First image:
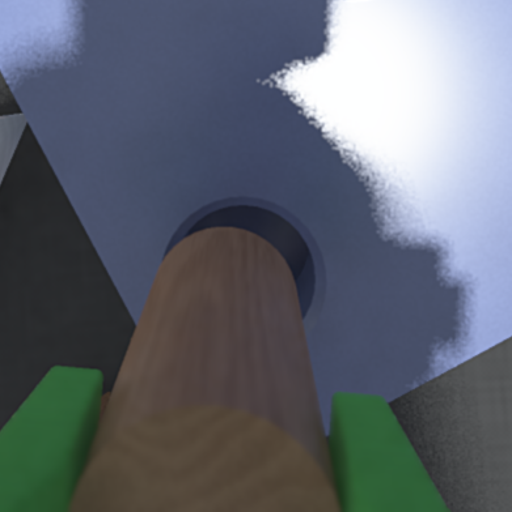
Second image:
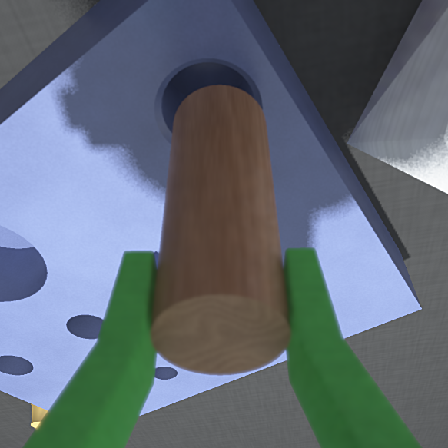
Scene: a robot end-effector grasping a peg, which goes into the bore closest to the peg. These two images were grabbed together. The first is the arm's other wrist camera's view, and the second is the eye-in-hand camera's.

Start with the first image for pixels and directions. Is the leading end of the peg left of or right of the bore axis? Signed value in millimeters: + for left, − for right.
3
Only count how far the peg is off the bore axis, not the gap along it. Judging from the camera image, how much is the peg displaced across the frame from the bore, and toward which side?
3 mm toward the left
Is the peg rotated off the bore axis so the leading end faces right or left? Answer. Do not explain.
Left
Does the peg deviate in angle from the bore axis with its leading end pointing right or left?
Left
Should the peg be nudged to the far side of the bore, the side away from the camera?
No
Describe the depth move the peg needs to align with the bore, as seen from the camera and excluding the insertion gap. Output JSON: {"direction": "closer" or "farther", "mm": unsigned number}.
{"direction": "closer", "mm": 1}
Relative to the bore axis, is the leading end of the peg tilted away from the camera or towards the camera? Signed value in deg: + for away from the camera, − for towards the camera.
-1
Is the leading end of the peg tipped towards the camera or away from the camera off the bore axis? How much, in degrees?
Towards, 1°
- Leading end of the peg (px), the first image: (224, 300)
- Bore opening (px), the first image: (242, 280)
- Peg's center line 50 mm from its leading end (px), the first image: (213, 435)
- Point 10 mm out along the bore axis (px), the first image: (240, 296)
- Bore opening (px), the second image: (208, 112)
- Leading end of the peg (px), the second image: (219, 130)
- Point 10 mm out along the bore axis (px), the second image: (209, 131)
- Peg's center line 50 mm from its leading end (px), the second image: (220, 257)
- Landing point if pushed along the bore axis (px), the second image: (218, 109)
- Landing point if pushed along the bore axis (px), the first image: (227, 283)
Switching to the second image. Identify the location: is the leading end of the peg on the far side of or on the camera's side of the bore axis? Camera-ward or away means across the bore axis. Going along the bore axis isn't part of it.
Camera's side
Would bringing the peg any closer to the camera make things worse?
Yes
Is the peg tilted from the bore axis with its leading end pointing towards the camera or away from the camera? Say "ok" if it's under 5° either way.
ok
